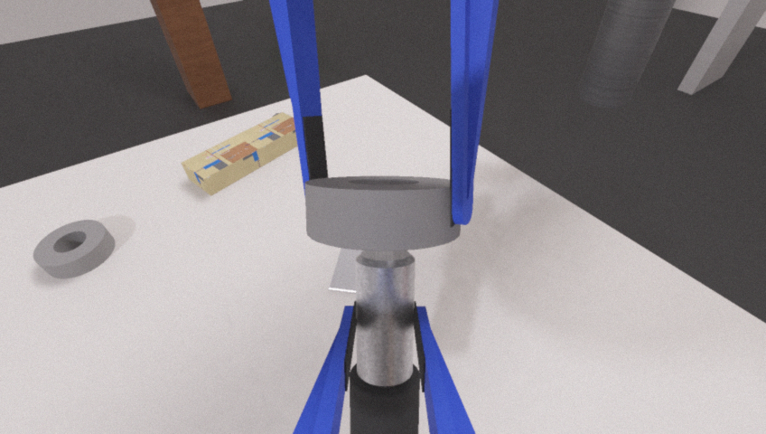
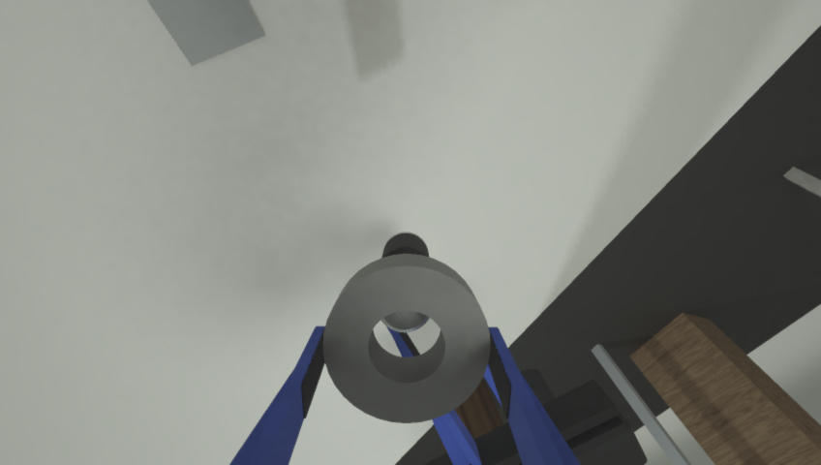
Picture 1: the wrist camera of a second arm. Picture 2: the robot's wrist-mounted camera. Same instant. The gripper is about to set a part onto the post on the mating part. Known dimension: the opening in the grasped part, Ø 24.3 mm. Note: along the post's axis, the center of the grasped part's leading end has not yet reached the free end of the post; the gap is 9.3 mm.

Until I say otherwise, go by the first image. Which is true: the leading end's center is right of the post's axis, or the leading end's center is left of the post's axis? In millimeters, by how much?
Left, 1 mm
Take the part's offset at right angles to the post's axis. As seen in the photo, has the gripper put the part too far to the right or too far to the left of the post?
It has put it too far to the left.
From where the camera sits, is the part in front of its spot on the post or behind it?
in front
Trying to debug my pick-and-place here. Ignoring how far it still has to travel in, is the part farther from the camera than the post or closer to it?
Closer
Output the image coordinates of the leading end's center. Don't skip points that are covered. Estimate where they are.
(383, 230)
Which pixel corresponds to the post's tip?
(385, 253)
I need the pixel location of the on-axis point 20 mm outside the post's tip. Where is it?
(385, 198)
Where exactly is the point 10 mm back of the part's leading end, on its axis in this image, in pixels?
(383, 202)
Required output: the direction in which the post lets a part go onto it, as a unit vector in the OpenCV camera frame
[0.00, 0.98, 0.19]
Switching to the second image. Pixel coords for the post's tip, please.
(404, 307)
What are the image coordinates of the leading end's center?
(406, 325)
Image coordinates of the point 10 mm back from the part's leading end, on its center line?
(406, 337)
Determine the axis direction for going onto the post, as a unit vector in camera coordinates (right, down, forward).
[-0.01, -0.16, 0.99]
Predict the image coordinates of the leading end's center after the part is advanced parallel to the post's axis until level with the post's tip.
(407, 315)
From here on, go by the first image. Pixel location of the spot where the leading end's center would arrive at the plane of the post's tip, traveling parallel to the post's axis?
(383, 256)
